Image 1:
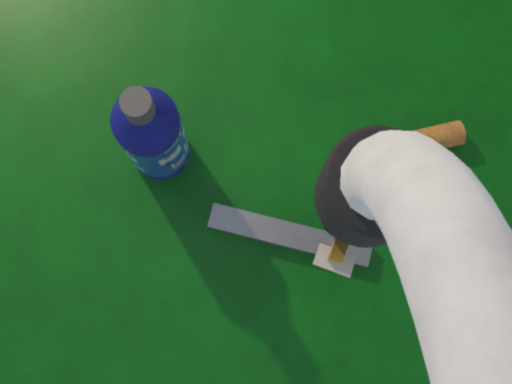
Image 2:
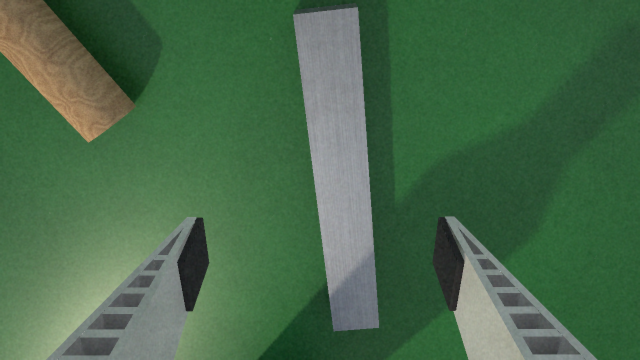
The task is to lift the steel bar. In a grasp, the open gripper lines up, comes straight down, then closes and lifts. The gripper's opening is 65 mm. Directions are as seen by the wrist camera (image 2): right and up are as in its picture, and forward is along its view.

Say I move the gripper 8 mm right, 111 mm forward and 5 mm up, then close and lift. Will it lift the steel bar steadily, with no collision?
Yes

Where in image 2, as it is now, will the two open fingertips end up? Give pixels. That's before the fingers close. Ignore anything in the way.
(274, 202) and (398, 202)

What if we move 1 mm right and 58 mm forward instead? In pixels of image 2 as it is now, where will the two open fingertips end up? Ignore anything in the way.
(243, 221) and (401, 221)

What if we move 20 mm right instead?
(277, 240) and (505, 239)

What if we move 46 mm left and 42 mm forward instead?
(111, 225) and (284, 225)

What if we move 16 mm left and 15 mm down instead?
(151, 292) and (379, 292)
